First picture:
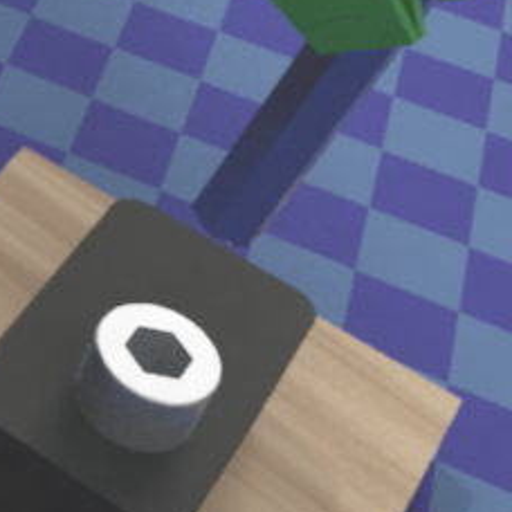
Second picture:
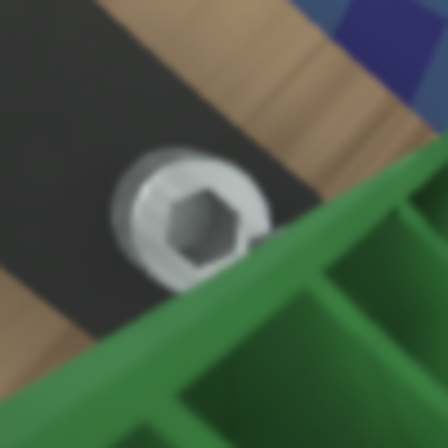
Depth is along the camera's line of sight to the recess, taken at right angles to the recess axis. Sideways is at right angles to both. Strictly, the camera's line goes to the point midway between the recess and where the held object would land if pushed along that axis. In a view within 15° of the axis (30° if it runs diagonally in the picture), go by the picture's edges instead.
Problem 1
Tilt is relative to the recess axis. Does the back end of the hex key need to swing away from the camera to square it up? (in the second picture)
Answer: Yes
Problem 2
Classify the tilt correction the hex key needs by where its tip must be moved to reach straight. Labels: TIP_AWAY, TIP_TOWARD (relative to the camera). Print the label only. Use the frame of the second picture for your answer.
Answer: TIP_TOWARD
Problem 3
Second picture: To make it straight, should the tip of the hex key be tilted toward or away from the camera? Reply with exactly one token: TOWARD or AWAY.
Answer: TOWARD
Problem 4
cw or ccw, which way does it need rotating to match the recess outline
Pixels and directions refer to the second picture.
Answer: ccw
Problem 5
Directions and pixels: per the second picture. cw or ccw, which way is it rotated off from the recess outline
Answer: cw
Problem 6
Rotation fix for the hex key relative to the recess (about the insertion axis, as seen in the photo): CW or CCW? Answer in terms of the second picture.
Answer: CCW
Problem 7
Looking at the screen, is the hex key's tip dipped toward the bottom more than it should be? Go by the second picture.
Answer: Yes
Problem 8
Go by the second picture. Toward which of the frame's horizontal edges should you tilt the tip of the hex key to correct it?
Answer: Toward the top edge
